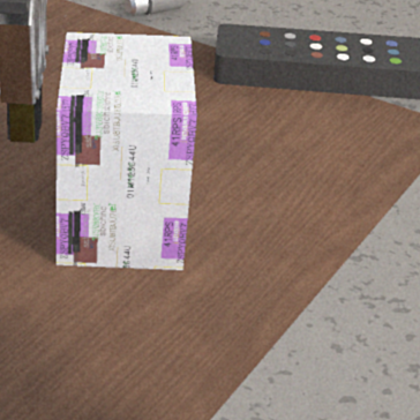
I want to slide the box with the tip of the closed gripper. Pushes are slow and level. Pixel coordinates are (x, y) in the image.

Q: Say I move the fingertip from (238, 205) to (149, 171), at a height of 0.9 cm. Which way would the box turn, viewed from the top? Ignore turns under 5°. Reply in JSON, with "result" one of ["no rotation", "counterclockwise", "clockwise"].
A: {"result": "counterclockwise"}

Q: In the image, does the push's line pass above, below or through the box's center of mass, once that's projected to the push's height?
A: Above it

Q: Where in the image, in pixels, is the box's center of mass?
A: (124, 149)

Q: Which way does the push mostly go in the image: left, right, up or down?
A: left
